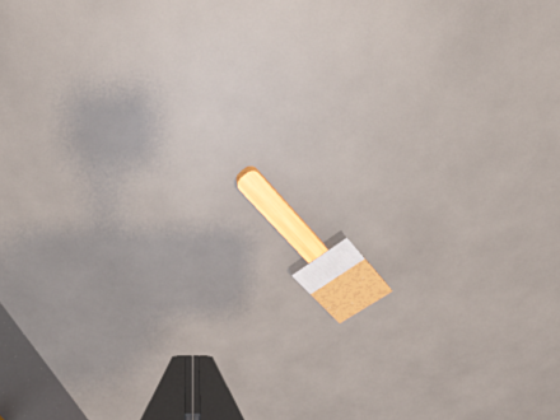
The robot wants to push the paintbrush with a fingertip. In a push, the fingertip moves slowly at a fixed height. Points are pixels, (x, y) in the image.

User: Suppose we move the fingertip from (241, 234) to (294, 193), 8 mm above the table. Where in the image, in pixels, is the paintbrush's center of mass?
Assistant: (320, 257)

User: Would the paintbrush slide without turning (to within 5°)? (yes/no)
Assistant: no
